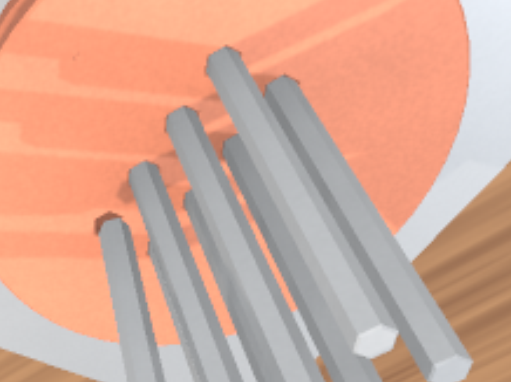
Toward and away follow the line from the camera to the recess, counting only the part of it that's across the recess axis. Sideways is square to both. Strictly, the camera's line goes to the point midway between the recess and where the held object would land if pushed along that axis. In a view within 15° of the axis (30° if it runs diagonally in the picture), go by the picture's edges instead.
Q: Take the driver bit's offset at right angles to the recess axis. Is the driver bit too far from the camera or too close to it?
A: Too close to the camera, by 4 mm.

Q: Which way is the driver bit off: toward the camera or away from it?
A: Toward the camera, 4 mm.

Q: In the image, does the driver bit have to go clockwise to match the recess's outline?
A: No.

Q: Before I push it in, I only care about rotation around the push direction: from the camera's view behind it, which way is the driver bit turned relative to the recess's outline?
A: Clockwise

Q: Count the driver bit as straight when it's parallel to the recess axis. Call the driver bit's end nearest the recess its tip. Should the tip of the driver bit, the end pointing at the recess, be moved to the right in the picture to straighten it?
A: No

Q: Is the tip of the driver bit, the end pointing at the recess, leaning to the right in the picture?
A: Yes

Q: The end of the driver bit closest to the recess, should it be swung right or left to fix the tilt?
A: It should be swung left.
